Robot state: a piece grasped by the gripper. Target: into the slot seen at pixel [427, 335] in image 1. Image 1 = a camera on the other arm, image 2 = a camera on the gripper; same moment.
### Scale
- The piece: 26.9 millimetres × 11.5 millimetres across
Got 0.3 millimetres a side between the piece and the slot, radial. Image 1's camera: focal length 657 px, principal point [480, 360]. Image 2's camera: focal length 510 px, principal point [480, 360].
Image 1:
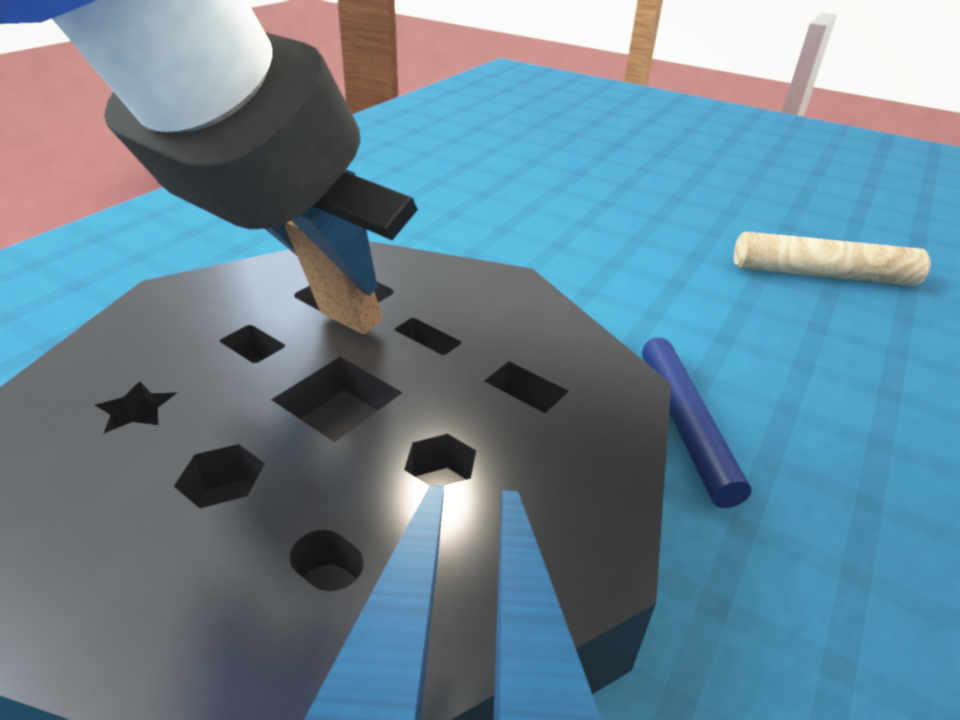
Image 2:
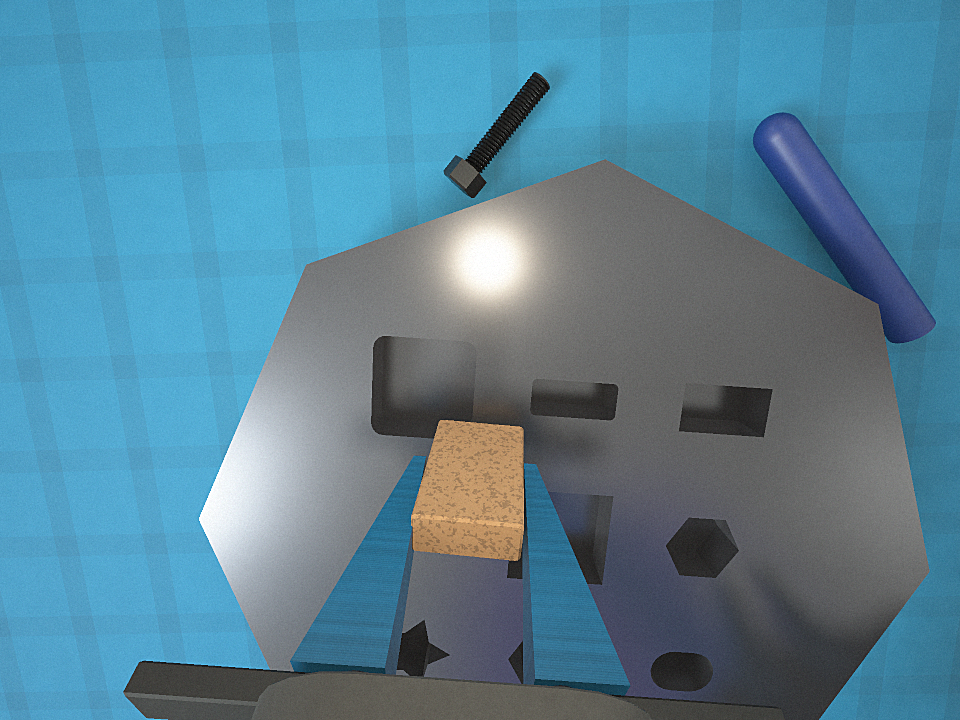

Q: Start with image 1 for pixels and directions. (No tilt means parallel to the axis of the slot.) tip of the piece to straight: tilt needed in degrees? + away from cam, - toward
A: -7°

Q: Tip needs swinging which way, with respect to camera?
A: Toward the camera.

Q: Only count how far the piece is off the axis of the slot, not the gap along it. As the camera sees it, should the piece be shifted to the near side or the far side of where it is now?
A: the near side

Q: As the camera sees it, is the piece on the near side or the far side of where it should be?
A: the far side

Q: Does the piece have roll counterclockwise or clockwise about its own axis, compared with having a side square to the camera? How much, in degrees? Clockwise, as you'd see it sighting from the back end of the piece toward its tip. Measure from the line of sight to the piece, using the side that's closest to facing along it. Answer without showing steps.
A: counterclockwise, 32°

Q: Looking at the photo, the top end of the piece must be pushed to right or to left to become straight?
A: right

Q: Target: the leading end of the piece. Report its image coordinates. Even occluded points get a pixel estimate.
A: [351, 316]

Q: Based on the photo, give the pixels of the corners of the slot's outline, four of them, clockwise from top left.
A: [392, 329], [412, 316], [463, 342], [443, 356]

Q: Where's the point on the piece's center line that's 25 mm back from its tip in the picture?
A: [333, 268]

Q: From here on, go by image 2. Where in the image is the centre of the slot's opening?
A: [574, 399]

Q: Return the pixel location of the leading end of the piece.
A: [480, 437]

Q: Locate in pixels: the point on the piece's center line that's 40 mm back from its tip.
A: [468, 523]

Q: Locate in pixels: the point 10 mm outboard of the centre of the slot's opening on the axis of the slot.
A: [579, 408]

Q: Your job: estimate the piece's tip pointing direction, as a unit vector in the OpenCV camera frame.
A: [0.08, -0.40, 0.91]

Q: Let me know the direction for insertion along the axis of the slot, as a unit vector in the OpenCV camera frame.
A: [0.02, -0.19, 0.98]

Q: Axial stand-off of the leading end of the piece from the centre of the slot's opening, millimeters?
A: 4 mm

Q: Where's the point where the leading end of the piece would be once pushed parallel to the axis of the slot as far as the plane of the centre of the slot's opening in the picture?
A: [480, 433]

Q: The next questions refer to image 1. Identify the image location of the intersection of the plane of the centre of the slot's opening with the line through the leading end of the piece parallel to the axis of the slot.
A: [352, 323]

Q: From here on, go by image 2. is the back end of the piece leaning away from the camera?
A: yes

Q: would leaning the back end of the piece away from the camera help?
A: no
